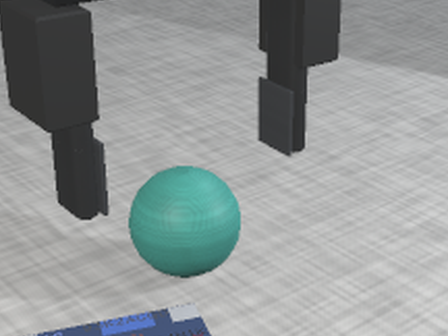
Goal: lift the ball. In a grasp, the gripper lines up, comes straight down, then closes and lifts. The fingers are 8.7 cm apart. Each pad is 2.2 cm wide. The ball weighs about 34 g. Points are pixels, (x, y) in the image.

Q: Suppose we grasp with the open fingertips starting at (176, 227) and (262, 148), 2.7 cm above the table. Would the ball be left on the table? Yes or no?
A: Yes
